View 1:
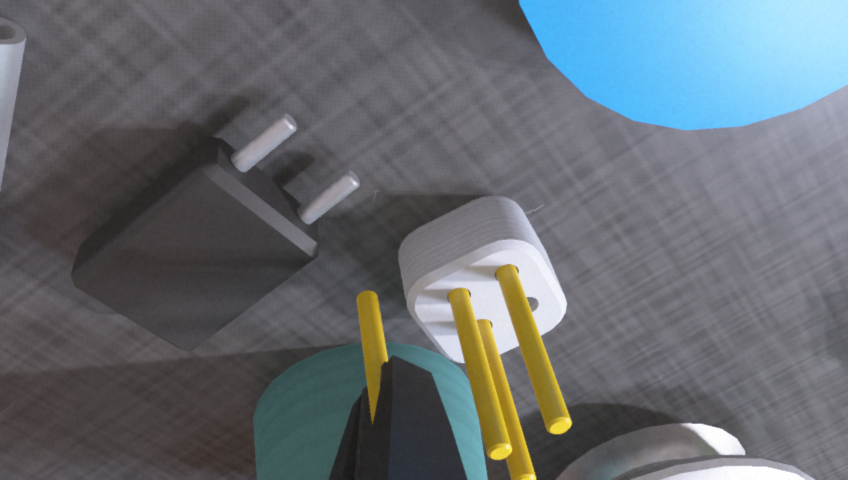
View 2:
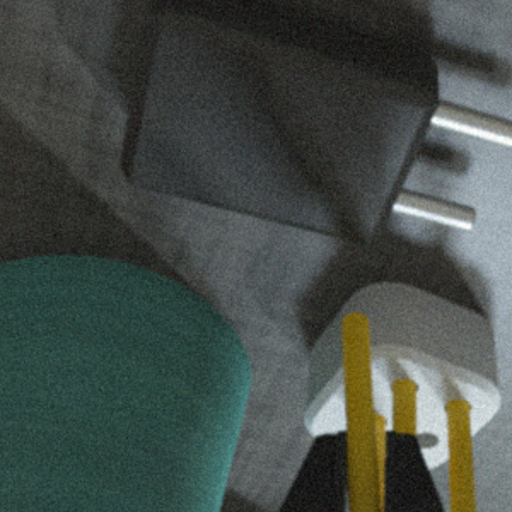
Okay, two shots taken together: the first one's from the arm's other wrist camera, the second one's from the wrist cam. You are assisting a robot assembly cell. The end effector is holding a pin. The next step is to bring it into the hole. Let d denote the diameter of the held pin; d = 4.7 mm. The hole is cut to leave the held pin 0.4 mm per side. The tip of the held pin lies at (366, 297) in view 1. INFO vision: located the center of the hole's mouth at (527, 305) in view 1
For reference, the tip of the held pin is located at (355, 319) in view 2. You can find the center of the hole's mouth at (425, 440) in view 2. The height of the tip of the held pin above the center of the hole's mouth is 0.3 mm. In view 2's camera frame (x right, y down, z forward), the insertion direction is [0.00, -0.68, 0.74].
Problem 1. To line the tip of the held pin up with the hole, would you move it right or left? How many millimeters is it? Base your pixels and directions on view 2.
right, 13.6 mm
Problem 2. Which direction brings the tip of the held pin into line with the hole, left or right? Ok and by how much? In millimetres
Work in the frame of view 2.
right, 13.6 mm
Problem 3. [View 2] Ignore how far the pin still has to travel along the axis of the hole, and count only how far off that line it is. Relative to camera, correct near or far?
Far
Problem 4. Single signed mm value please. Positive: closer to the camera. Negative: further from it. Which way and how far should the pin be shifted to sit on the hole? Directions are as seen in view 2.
-35.5
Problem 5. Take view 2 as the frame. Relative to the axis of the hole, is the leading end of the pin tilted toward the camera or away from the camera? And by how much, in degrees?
away, 2°
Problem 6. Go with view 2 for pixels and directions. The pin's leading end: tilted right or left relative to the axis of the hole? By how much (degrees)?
left, 4°
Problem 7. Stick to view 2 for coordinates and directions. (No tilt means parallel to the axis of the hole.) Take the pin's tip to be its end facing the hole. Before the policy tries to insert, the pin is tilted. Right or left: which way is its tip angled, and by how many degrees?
Left, 4 degrees
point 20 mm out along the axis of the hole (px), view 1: (550, 370)
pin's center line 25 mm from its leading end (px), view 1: (378, 376)
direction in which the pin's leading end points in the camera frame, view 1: [-0.15, -0.54, 0.83]
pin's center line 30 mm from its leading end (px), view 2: (362, 456)
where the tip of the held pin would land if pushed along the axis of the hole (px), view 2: (355, 318)
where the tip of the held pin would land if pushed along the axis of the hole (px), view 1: (366, 296)
